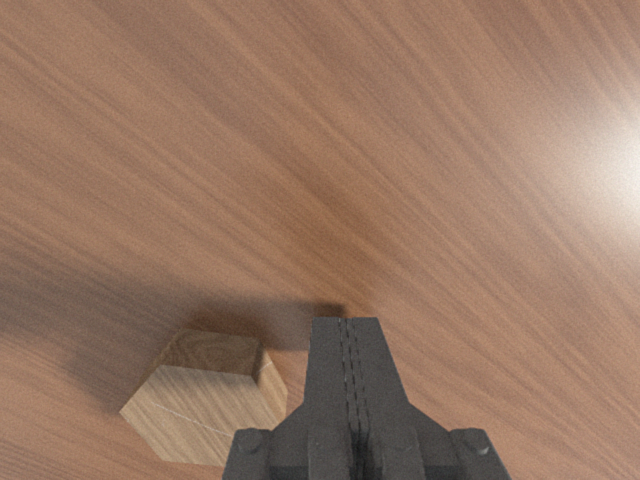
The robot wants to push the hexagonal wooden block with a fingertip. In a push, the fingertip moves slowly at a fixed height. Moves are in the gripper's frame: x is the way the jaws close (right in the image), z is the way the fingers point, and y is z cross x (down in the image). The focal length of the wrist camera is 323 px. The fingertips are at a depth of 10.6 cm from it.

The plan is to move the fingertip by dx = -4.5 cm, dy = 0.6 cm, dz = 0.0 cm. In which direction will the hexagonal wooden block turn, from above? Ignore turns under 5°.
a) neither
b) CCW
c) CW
b

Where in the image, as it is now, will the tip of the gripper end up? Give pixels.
(209, 356)

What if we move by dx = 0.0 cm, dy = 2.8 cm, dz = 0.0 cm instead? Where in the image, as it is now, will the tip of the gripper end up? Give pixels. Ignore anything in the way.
(340, 402)

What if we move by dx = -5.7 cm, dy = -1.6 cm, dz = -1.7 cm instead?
(131, 339)

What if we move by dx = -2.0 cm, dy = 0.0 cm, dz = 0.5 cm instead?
(285, 331)

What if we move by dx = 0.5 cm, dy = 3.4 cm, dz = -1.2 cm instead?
(356, 446)
